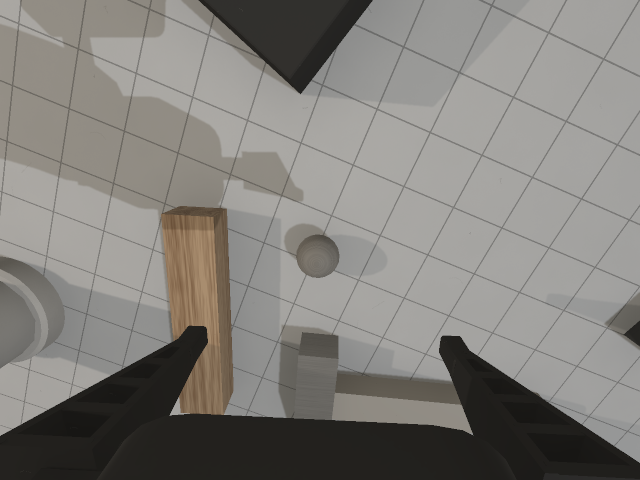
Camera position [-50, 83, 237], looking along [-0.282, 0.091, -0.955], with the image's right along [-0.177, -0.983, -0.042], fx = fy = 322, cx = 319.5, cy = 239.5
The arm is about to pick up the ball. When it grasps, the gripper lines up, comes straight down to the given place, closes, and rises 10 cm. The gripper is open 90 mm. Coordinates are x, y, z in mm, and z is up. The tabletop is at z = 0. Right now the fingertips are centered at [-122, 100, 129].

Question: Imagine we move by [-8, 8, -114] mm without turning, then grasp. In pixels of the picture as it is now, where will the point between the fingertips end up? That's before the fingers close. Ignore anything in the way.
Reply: [319, 258]

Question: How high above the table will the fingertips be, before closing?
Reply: 14 mm

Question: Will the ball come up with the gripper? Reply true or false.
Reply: true
